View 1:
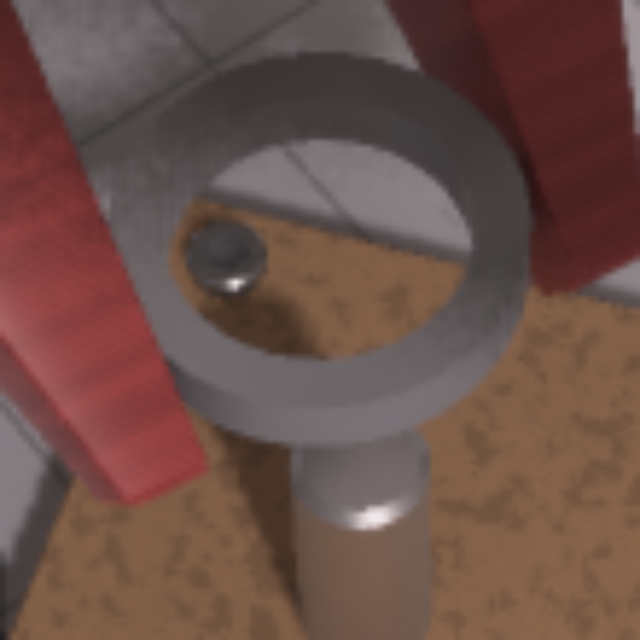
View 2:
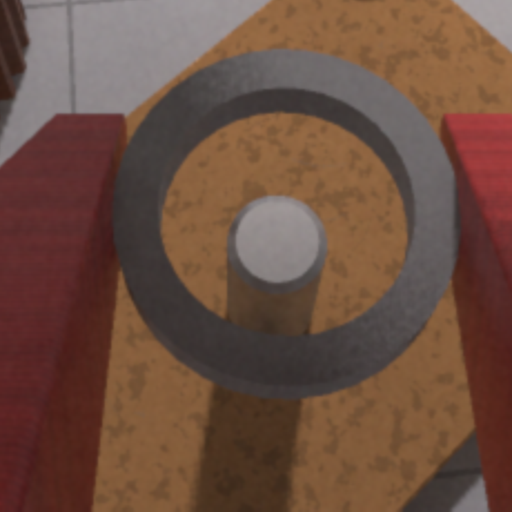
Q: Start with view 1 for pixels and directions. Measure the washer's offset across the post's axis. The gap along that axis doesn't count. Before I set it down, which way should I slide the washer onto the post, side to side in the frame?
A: Right

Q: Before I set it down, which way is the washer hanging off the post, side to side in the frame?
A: Left

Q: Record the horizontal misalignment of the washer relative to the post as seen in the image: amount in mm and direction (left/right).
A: 2.1 mm left

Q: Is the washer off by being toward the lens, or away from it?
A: Away from the lens, 4.2 mm.

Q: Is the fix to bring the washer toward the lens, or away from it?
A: Toward the lens, 4.2 mm.
